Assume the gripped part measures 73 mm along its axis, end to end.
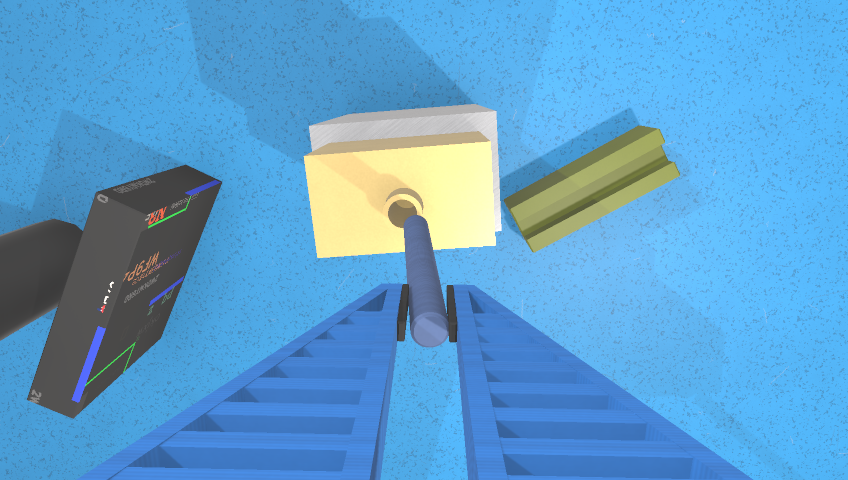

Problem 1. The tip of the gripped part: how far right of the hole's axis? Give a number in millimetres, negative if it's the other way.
4.4
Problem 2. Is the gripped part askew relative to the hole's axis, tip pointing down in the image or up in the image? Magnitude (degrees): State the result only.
up, 3°
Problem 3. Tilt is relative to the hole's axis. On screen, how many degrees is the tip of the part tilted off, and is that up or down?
3°, up
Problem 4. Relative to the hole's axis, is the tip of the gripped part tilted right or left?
left
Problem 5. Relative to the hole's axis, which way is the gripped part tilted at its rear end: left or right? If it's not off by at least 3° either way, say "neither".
right
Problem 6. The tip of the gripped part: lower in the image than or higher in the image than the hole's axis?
lower
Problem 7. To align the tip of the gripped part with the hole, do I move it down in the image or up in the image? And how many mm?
up, 3.2 mm
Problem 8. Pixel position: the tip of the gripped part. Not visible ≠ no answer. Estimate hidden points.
(415, 226)
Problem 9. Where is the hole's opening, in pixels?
(402, 213)
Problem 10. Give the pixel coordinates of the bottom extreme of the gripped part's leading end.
(415, 235)
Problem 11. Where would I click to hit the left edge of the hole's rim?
(387, 213)
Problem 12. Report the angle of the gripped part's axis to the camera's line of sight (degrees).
17°
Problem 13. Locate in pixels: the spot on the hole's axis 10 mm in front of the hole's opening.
(400, 220)
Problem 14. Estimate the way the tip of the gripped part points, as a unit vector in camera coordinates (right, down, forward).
[-0.05, -0.31, 0.95]
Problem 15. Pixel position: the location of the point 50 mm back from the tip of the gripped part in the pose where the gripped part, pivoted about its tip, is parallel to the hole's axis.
(409, 276)
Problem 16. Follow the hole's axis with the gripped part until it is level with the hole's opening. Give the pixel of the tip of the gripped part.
(416, 223)
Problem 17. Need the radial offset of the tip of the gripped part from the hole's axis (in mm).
5.4 mm
